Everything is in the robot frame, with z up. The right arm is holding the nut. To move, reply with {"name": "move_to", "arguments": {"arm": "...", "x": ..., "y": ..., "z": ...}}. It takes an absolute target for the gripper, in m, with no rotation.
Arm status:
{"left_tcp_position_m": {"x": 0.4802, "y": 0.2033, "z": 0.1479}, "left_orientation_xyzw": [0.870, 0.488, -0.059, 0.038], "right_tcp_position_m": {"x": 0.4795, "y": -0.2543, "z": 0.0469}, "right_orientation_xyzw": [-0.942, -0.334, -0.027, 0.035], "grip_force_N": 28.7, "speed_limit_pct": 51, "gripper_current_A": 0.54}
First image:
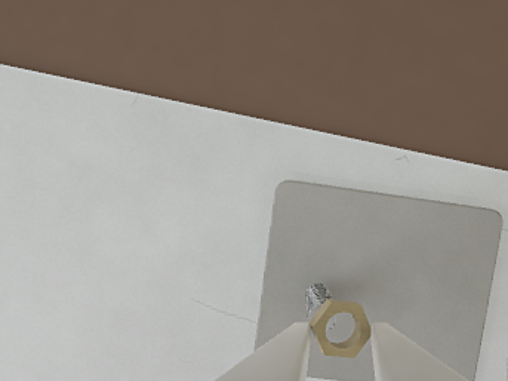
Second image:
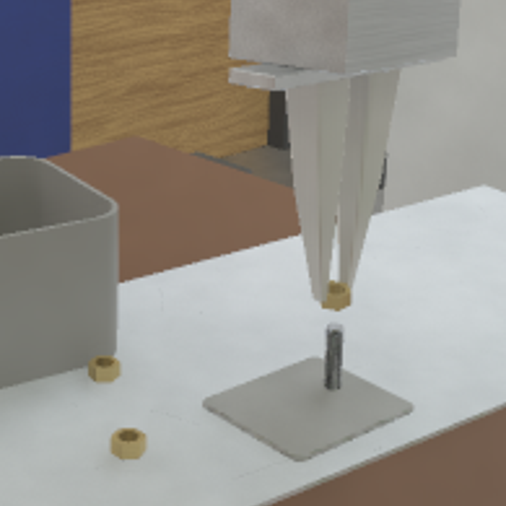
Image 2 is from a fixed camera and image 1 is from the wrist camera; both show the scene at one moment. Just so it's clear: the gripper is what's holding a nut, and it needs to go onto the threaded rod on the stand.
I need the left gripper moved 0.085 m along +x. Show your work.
Now at {"x": 0.4802, "y": 0.2033, "z": 0.1479}
Move by {"x": 0.0850, "y": 0.0000, "z": 0.0000}
x: 0.4802 + 0.0850 = 0.5652
y: 0.2033 + 0.0000 = 0.2033
z: 0.1479 + 0.0000 = 0.1479
Answer: {"name": "move_to", "arguments": {"arm": "left", "x": 0.5652, "y": 0.2033, "z": 0.1479}}
